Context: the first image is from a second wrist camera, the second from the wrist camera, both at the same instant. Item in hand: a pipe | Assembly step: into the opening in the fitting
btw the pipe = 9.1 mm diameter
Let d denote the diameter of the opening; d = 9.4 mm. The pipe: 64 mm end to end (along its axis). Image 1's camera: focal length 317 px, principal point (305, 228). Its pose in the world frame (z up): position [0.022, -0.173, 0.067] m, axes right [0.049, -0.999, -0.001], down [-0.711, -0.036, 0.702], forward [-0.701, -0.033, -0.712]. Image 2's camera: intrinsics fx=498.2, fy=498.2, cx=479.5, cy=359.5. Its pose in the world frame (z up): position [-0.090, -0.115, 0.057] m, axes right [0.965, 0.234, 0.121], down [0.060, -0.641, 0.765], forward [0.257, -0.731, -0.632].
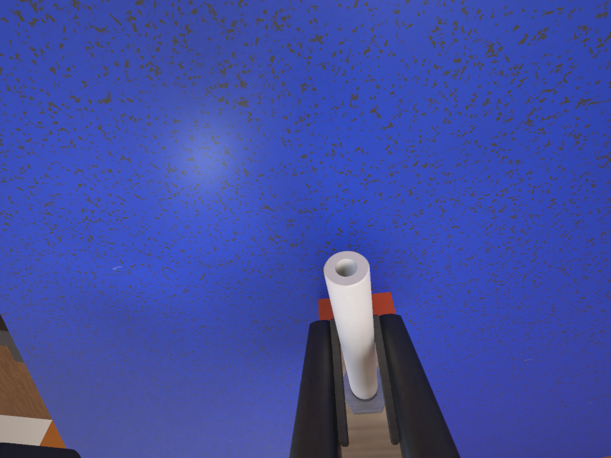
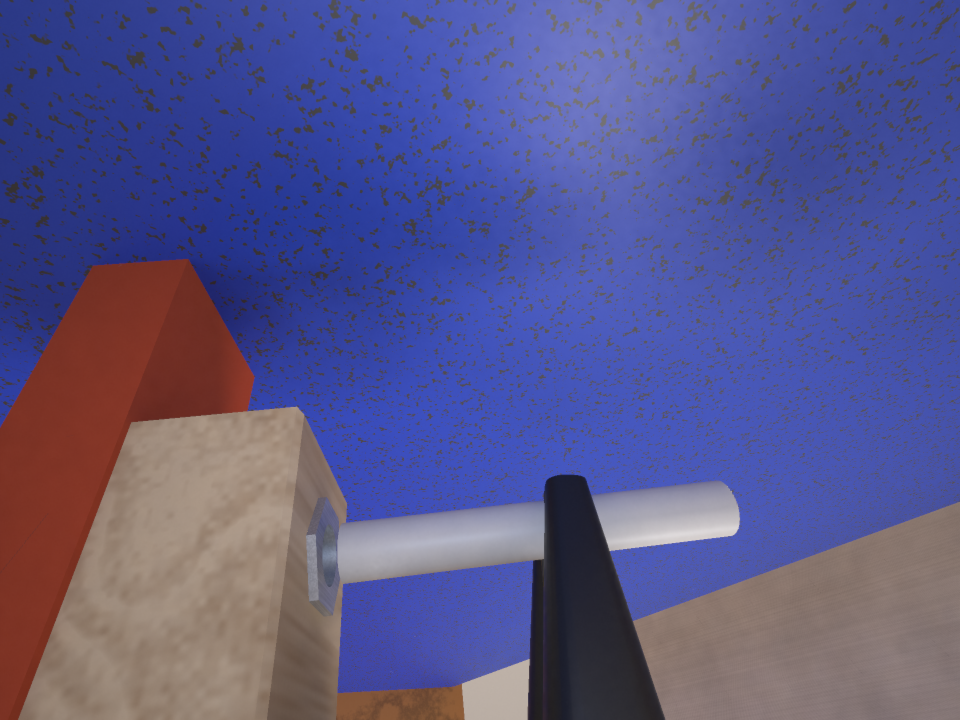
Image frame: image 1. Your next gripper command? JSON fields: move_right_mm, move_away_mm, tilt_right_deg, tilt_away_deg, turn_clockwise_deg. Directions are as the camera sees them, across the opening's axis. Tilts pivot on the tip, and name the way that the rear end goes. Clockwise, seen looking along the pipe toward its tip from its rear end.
{"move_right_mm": 0.1, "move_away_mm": -0.1, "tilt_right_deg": 0, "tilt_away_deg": 0, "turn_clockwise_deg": 0}
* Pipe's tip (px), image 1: (363, 384)
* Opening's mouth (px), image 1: (364, 386)
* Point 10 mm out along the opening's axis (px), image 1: (362, 375)
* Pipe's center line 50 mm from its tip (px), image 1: (351, 305)
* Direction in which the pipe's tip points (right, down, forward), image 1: [0.18, 0.70, 0.69]
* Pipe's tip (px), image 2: (343, 552)
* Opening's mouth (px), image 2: (329, 555)
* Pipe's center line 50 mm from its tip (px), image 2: (645, 516)
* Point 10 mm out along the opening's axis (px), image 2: (392, 547)
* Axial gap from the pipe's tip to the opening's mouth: 2.2 mm
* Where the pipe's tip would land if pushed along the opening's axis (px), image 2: (329, 554)
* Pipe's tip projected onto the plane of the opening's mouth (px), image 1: (364, 386)
